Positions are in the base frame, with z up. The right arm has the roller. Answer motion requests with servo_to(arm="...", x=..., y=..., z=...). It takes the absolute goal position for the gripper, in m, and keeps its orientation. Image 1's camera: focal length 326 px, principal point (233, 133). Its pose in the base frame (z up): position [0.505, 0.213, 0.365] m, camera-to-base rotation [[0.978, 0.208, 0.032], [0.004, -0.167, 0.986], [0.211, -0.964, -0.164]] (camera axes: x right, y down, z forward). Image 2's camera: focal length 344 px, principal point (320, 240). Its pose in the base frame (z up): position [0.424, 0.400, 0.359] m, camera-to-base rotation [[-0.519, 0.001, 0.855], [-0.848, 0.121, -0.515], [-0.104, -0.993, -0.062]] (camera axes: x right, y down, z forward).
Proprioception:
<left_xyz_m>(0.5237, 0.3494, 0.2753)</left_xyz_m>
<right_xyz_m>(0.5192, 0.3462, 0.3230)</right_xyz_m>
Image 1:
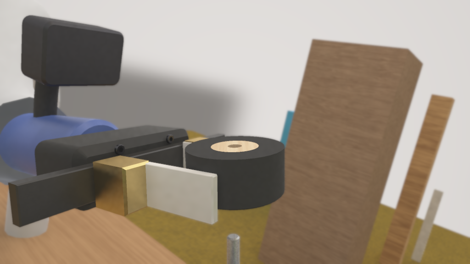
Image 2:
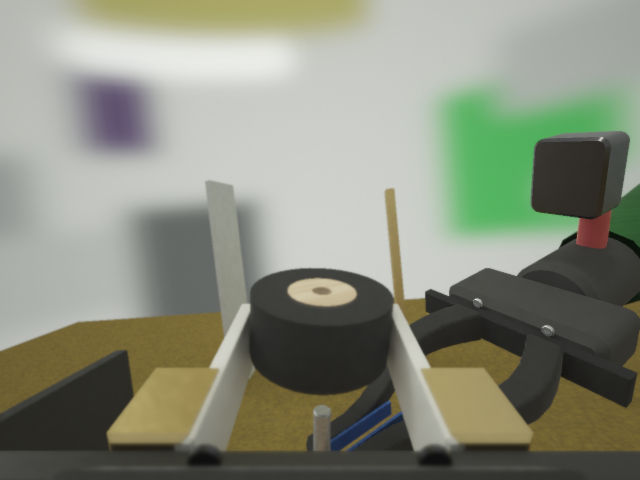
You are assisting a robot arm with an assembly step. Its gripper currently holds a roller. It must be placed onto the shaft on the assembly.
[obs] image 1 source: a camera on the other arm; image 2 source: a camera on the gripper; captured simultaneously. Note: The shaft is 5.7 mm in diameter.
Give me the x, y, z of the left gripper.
(0.5237, 0.3494, 0.2753)
